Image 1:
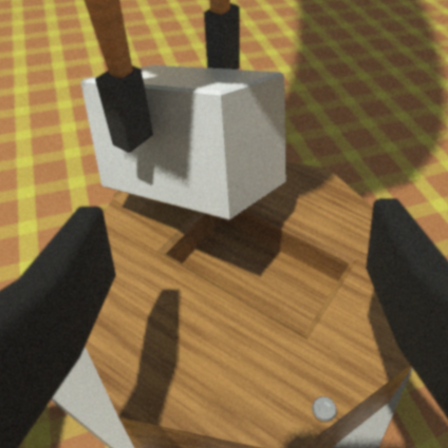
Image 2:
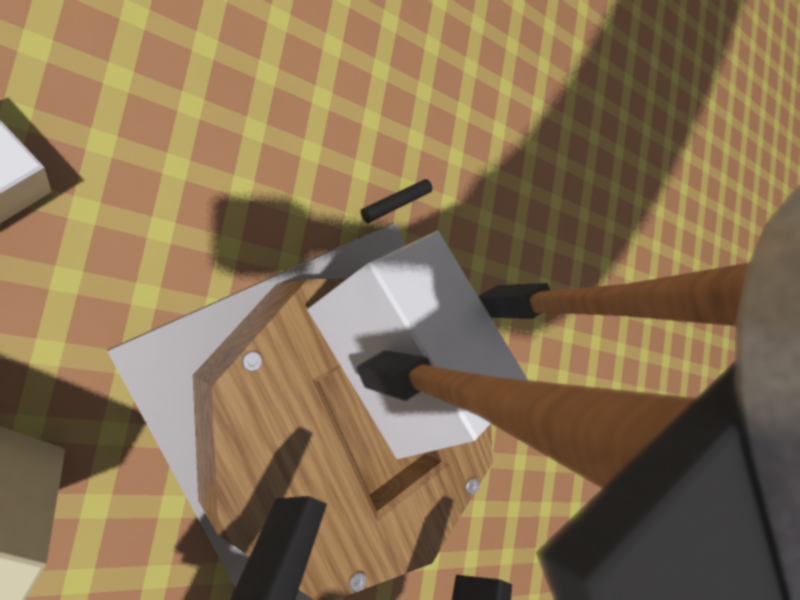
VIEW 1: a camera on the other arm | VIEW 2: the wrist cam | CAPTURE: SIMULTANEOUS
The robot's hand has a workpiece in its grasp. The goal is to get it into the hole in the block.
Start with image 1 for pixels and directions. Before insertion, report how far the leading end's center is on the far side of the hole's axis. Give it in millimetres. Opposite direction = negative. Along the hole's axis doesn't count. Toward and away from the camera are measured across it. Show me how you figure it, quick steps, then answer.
Image 1: leading end at (192, 185), hole at (257, 255)
Image 2: leading end at (383, 361), hole at (386, 425)
Let g be the gap along the axis, d the offset away from image 1's camera, and s the offset to the right in image 1
s ≈ -21.5 mm
In image 1 it looks 21.7 mm out along the axis: 0.61 g + 0.78 d + 0.09 s = 21.7
In image 2 it looks -18.6 mm across the axis (down is positive): -1.0 d + 0.08 s = -18.6
Solving: g = 17.2 mm, d = 16.9 mm
Final answer: +16.9
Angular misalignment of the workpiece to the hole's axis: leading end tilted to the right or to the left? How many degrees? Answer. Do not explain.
right, 3°
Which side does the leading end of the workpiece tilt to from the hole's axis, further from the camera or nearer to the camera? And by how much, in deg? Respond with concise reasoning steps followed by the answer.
If it were straight, the workpiece would be seen about 47° from end-on
It's seen about 68° from end-on
Its back end leans 68 - 47 = 21° further from the camera, so its leading end points nearer to the camera
Final answer: nearer, 21°
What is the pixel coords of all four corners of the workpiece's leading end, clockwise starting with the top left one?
(106, 187), (166, 161), (282, 184), (229, 219)
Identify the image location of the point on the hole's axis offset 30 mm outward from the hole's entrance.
(261, 192)
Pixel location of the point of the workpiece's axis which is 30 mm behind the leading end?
(183, 95)
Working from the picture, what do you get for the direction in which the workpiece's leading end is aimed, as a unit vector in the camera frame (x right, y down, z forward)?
[0.04, 0.90, 0.44]
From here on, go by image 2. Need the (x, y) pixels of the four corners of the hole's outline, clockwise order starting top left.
(319, 382), (393, 338), (445, 462), (379, 513)
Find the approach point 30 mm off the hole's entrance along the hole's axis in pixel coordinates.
(433, 443)
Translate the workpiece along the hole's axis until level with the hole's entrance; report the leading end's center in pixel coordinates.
(360, 357)
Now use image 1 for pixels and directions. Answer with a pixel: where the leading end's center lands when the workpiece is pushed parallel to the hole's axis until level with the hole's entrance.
(195, 219)
